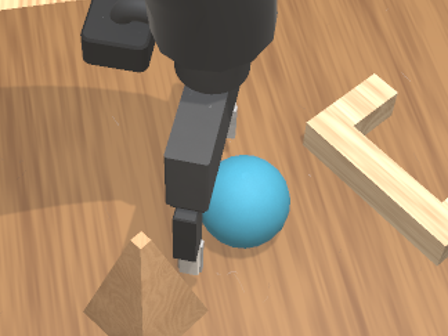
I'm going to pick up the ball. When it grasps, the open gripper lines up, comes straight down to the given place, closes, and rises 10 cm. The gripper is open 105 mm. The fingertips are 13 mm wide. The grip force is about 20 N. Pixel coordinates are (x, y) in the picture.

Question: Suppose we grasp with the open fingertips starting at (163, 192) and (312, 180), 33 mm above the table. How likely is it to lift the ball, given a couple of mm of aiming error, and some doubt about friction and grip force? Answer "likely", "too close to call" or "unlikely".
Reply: likely
